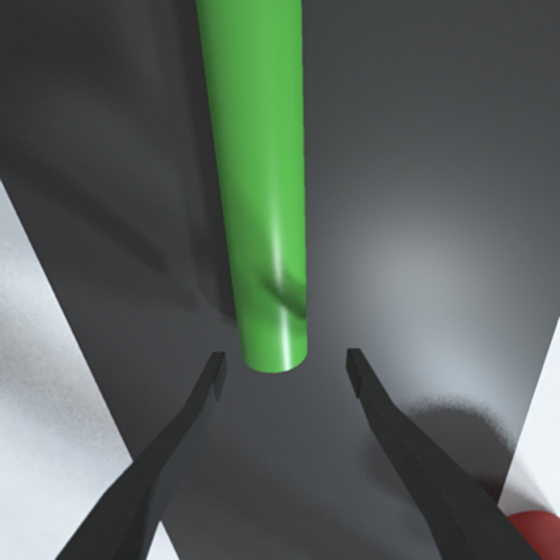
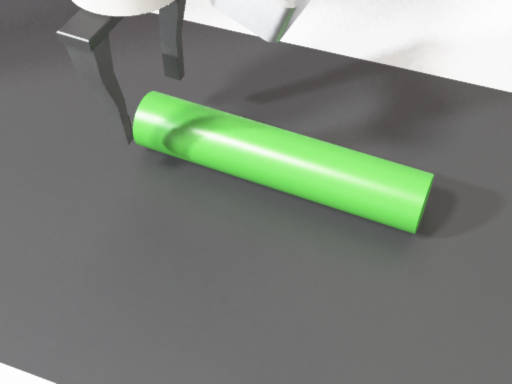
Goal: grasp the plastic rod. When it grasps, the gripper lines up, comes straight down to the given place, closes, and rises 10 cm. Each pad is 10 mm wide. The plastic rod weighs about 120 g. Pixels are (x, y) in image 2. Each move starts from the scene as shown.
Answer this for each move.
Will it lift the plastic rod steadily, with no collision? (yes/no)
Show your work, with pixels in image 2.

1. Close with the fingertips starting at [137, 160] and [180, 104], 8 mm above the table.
Way in: clear.
The fingers overlap it by 24 mm from their tips.
Width at the pads: 31 mm
Once gripped, the pads press on it head-on.
Weight: about 120 g
Center of mass: [278, 158], 74 mm horizontally from the middle of where it's gripped
The pads can hold that.
Answer: yes

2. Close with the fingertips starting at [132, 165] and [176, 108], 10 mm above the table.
Way in: clear.
The fingers overlap it by 22 mm from their tips.
Width at the pads: 32 mm
Once gripped, the pads press on it head-on.
Weight: about 120 g
Center of mass: [278, 158], 73 mm horizontally from the middle of where it's gripped
The pads can hold that.
Answer: yes

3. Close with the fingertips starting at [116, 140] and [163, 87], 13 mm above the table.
Way in: clear.
Between the pads: nothing. They close 2 mm to the side of it.
Answer: no

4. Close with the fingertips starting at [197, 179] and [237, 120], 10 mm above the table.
Way in: clear.
The fingers overlap it by 22 mm from their tips.
Width at the pads: 31 mm
Once gripped, the pads press on it head-on.
Weight: about 120 g
Center of mass: [278, 158], 36 mm horizontally from the middle of where it's gripped
The pads can hold that.
Answer: yes

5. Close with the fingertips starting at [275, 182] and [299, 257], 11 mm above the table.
Way in: a finger hits the plastic rod at [282, 148].
Answer: no
